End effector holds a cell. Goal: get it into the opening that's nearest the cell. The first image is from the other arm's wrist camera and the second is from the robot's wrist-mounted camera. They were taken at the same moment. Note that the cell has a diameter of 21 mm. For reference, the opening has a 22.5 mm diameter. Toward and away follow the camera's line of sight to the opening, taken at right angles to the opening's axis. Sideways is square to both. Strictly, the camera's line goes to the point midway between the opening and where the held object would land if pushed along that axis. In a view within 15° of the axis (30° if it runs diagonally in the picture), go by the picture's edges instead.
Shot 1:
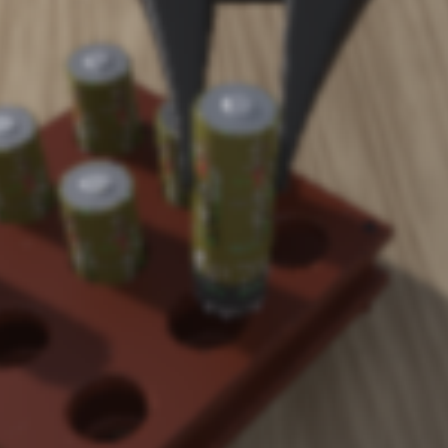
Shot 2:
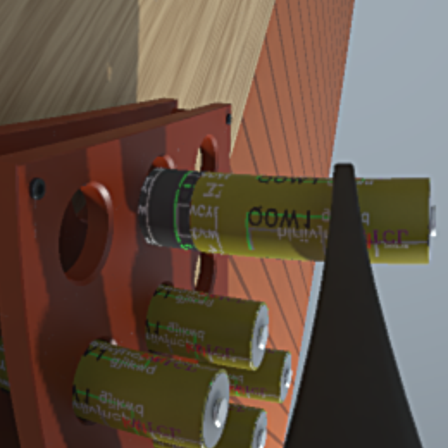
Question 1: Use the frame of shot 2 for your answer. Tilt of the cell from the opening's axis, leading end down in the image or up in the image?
down
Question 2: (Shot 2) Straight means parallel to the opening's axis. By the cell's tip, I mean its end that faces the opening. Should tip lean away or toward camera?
toward
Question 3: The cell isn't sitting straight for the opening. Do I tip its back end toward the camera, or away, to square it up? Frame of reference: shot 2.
Away
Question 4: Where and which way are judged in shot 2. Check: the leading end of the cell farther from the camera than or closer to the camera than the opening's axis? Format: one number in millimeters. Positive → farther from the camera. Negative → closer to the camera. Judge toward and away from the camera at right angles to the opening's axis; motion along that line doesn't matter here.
-10.2
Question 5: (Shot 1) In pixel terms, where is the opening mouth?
(207, 318)
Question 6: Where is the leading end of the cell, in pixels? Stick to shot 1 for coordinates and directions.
(230, 289)
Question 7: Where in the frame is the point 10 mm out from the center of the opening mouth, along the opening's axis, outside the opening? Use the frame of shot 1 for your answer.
(204, 296)
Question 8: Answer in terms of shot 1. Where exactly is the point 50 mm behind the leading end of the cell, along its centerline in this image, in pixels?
(235, 165)
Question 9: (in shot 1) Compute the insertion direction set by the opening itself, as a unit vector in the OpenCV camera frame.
[-0.03, 0.66, 0.75]
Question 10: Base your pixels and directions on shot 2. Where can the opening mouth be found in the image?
(160, 195)
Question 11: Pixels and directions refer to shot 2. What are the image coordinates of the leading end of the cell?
(156, 206)
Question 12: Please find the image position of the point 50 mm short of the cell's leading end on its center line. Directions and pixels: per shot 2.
(346, 220)
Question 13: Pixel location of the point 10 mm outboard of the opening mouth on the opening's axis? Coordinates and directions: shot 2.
(193, 200)
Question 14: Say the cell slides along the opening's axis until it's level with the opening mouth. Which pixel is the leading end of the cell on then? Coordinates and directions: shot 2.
(144, 204)
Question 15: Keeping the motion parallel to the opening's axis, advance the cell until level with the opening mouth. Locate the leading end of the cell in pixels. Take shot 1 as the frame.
(231, 297)
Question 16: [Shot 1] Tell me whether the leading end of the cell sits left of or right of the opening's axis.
right
